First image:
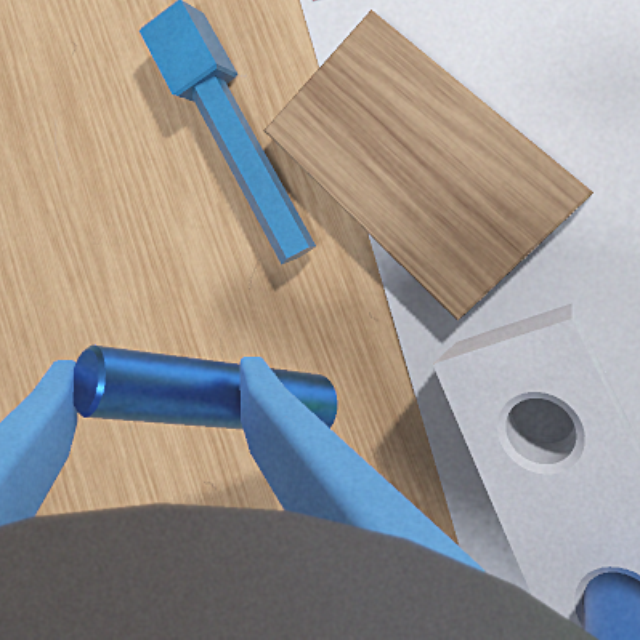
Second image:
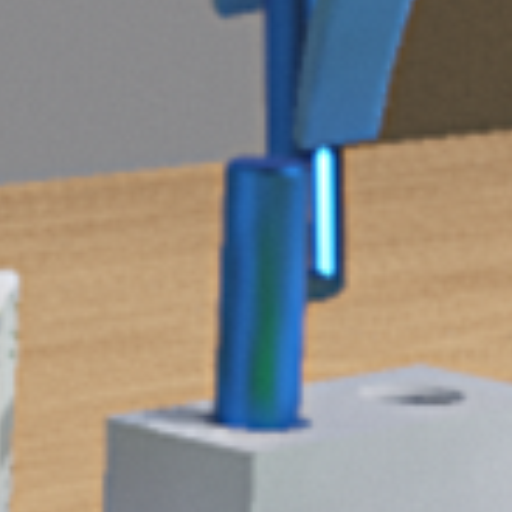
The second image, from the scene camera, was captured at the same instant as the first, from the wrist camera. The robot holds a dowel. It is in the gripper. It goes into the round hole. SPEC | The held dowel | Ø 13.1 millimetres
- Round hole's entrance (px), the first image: [540, 432]
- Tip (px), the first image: [319, 404]
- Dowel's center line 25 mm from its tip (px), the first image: [229, 395]
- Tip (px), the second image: [306, 290]
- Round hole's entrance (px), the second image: [412, 394]
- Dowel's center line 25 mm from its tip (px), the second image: [304, 151]
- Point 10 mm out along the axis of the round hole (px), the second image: [415, 330]
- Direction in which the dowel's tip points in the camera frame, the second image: [-0.02, 0.93, -0.37]
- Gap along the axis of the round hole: 8.3 mm
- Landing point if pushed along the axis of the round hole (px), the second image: [304, 340]
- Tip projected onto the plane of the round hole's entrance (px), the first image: [330, 397]
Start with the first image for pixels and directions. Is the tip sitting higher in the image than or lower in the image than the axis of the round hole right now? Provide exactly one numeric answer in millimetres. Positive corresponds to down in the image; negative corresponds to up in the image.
-3.0
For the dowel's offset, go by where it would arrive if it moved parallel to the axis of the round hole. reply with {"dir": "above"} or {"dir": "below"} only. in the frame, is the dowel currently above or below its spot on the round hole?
{"dir": "above"}
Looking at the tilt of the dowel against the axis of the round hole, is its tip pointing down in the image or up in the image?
Down
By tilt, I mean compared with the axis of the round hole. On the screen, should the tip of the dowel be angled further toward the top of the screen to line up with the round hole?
Yes
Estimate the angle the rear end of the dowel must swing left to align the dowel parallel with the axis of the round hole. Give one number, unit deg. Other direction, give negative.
-31
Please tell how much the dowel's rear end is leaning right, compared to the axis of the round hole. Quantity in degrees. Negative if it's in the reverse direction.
-31
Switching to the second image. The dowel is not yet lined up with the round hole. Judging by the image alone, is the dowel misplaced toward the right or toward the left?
Toward the left
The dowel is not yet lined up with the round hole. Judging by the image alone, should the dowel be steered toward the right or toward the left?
Toward the right
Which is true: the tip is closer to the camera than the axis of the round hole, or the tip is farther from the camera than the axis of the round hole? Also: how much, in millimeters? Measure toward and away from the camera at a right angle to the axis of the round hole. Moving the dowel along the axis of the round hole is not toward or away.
41.0 mm farther
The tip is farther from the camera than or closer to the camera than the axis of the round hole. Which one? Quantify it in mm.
41.0 mm farther
